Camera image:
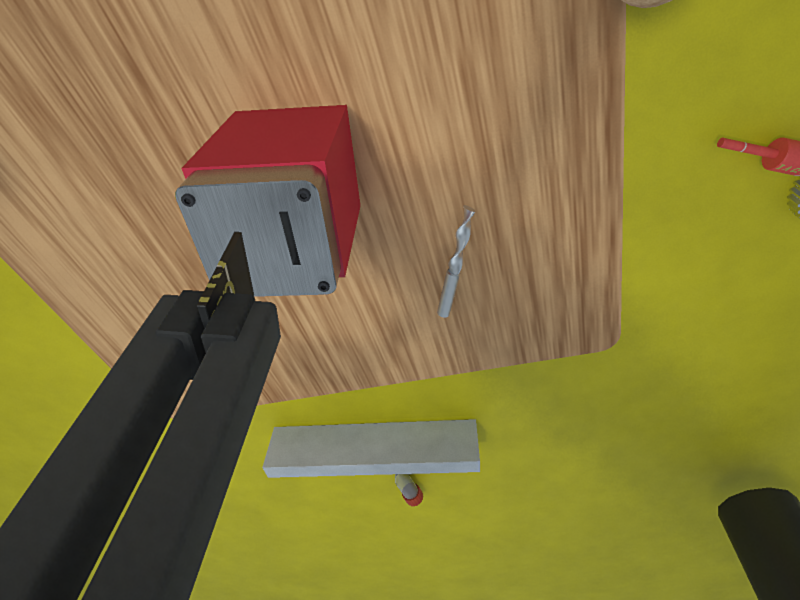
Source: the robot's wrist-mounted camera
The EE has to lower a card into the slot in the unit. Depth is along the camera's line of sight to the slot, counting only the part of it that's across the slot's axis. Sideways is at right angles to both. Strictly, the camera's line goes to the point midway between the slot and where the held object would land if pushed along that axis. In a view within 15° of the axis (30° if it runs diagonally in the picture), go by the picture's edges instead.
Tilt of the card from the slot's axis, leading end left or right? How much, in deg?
2° left
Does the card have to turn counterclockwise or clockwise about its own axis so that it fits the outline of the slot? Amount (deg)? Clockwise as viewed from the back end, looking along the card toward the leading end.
7° counterclockwise
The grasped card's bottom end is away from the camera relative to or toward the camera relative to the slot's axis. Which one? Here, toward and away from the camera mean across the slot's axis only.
Toward
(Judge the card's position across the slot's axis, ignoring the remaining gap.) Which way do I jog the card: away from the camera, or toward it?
away
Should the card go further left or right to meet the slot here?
right
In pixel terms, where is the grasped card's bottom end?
[245, 264]
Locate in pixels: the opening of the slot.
[290, 239]
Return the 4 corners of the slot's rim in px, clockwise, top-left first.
[278, 211], [287, 211], [300, 264], [292, 265]
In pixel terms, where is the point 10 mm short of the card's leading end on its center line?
[235, 285]
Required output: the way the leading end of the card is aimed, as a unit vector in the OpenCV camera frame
[0.02, -0.66, 0.75]
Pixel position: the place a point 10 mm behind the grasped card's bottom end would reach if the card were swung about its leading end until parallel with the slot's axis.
[234, 284]
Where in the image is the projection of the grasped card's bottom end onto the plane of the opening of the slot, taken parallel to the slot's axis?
[280, 194]
